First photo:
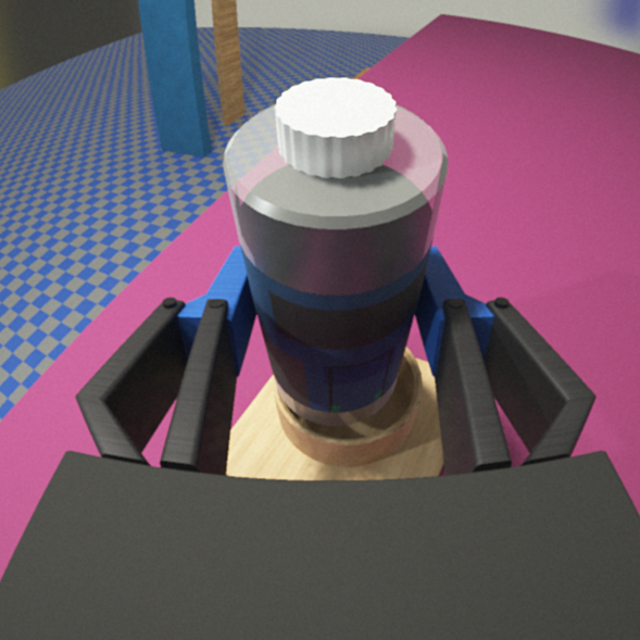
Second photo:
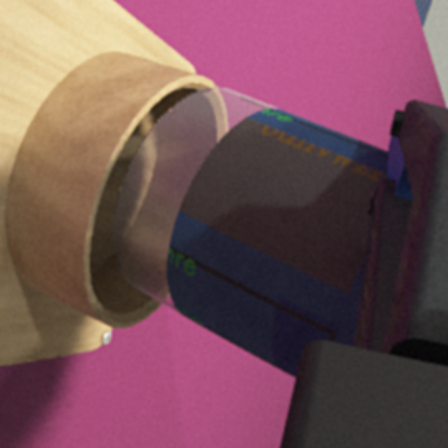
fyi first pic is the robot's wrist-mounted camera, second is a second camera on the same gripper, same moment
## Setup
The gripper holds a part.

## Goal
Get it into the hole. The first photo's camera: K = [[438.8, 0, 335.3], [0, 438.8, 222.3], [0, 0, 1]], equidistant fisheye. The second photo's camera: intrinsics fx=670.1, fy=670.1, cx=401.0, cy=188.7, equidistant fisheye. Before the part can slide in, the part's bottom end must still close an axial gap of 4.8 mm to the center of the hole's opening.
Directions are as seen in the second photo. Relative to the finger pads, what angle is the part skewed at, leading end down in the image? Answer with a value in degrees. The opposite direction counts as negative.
0

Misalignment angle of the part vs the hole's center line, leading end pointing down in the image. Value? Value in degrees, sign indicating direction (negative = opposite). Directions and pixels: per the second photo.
-4

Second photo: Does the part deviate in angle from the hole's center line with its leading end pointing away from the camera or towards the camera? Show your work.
If it were straight, the part would be seen about 66° from end-on
It's seen about 58° from end-on
Its back end leans 66 - 58 = 8° towards the camera, so its leading end points away from the camera
Answer: Away

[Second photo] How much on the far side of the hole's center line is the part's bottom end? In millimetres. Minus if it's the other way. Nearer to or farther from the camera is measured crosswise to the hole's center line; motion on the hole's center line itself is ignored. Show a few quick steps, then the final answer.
The second photo: leading end at (185, 189), hole at (165, 205)
The first photo: leading end at (335, 370), hole at (347, 377)
Let g be the gap along the axis, d the offset away from the second photo's camera, and s the offset downward in the second photo
s ≈ -6.1 mm
In the second photo it looks 3.6 mm out along the axis: 0.9 g + 0.43 d + 0.01 s = 3.6
In the first photo it looks 3.7 mm out along the axis: 0.57 g + 0.74 d - 0.36 s = 3.7
Solving: g = 4.9 mm, d = -1.7 mm
Answer: -1.7
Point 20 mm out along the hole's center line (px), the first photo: (348, 354)
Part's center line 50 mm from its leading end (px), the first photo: (335, 315)
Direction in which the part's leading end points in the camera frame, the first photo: [0.00, 0.71, 0.70]
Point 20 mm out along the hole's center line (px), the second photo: (226, 229)
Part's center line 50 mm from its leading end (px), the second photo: (338, 262)
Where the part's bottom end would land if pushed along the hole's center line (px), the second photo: (171, 184)
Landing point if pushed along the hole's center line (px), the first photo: (335, 375)

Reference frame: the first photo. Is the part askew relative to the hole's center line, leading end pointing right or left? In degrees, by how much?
0 deg

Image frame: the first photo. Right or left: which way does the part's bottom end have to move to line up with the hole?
Right

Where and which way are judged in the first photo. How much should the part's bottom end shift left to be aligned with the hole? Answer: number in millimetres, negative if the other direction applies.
-6.2
